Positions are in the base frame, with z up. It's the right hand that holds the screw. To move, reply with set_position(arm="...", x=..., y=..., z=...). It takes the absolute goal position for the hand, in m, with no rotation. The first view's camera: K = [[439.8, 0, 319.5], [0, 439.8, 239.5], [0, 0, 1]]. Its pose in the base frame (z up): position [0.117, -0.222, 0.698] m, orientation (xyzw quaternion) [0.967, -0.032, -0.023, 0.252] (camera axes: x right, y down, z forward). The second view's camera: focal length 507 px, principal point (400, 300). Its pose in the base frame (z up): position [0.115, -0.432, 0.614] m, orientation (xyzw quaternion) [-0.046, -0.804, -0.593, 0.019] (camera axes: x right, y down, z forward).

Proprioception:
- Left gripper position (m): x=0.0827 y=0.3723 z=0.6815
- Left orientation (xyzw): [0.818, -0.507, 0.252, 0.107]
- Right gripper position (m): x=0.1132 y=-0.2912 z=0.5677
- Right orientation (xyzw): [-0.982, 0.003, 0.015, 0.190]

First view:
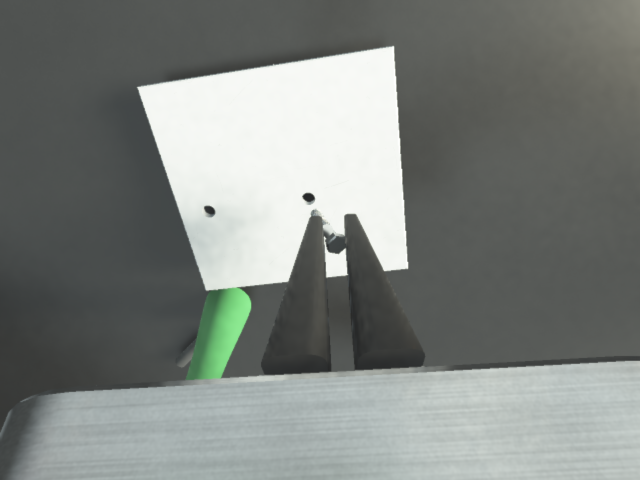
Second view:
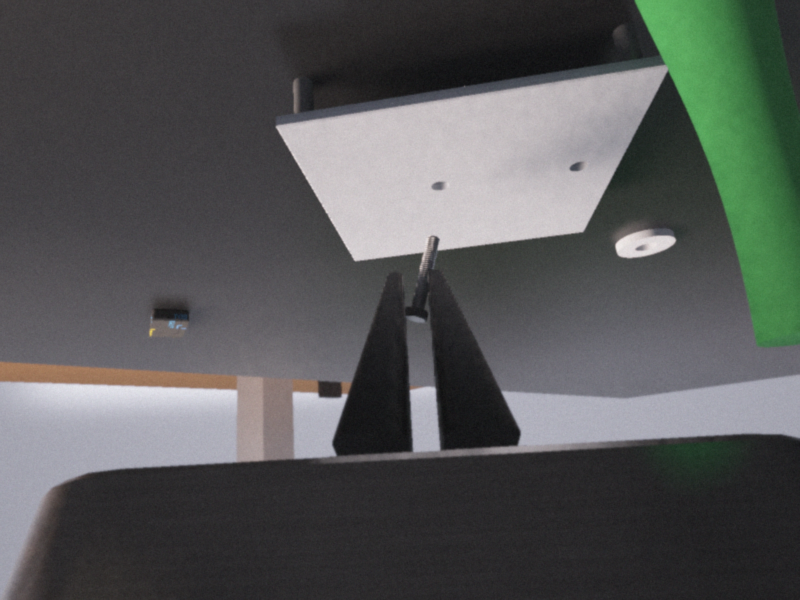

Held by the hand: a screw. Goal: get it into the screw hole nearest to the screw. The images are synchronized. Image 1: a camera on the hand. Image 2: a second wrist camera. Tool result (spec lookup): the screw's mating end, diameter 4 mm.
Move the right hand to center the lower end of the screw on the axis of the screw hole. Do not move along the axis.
set_position(arm="right", x=0.1096, y=-0.2925, z=0.5677)
